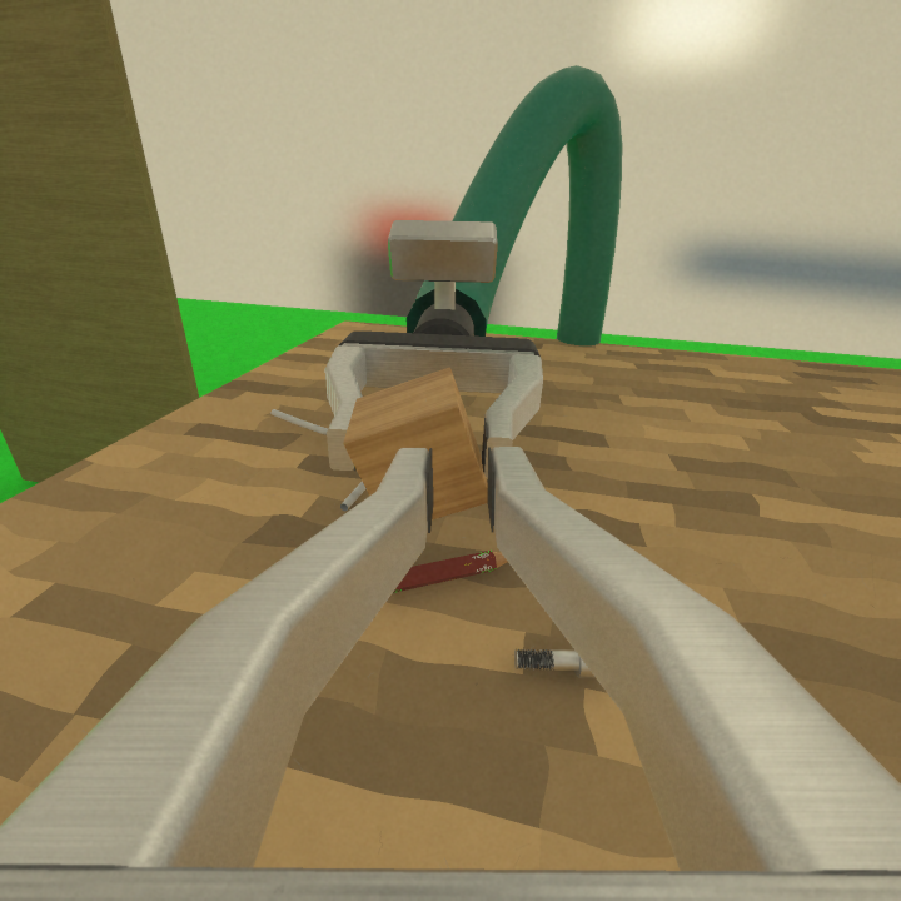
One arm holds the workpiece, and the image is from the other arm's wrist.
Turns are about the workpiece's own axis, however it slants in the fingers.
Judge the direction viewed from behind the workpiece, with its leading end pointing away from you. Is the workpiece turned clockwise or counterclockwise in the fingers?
clockwise

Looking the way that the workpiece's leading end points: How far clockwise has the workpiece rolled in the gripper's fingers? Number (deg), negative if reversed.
21
